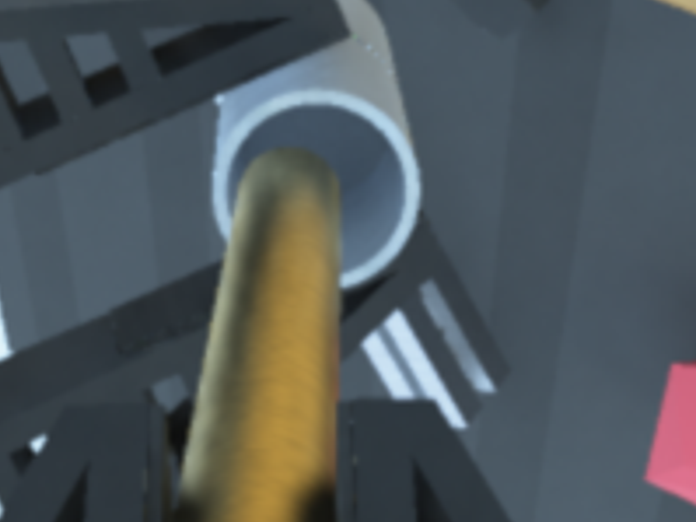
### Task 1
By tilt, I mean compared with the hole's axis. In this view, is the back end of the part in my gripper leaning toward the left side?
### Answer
Yes

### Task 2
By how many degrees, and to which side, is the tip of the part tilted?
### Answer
2° to the right

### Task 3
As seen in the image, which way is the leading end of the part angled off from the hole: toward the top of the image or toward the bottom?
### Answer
bottom

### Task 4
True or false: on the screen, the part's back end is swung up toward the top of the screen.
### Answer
True

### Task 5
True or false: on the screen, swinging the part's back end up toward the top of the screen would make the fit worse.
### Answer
True

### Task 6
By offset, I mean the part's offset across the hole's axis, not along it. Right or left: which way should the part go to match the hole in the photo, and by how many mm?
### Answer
Right, 2.6 mm
